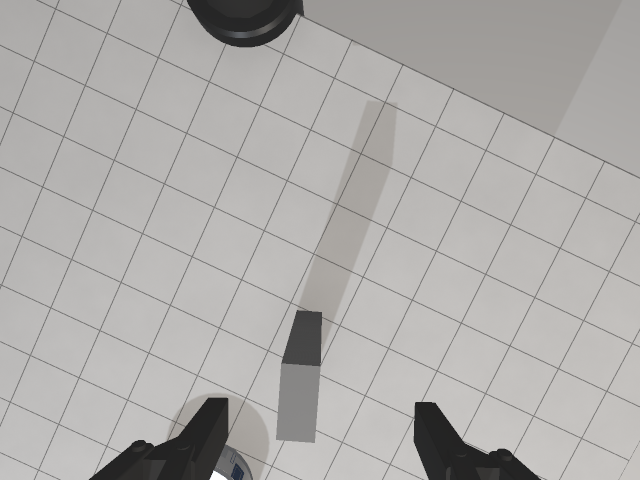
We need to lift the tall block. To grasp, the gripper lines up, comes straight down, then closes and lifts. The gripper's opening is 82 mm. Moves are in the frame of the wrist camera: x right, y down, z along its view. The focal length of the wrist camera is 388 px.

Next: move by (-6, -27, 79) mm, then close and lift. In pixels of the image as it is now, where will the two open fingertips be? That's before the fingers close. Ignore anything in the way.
(247, 320) and (374, 323)

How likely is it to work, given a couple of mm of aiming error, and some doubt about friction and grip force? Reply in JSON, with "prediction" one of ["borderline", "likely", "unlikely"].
{"prediction": "unlikely"}

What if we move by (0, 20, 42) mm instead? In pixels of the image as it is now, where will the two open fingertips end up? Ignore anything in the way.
(246, 420) and (395, 423)

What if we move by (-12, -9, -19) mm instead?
(185, 416) and (394, 420)
